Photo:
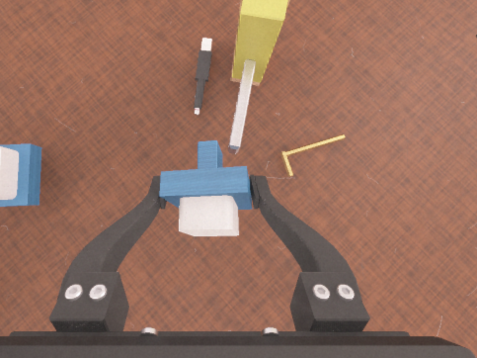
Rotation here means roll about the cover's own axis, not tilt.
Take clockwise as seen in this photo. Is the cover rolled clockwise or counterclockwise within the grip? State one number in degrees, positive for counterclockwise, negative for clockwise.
+11.2
